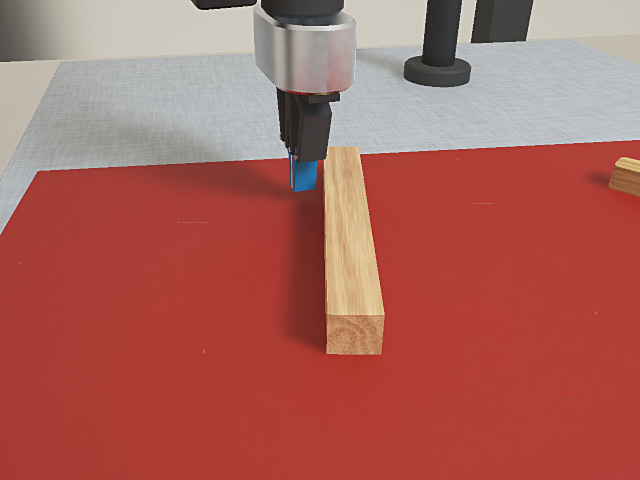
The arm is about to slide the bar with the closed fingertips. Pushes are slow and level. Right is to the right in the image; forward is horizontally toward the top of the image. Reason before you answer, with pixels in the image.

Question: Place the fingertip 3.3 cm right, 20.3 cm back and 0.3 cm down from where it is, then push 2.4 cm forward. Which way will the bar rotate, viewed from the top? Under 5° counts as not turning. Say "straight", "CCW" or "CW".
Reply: Center of mass: (346, 227)
Path: (356, 362) to (354, 332)
The line of the push goes through the center of mass.
That leaves almost no lever to turn it.
Answer: straight
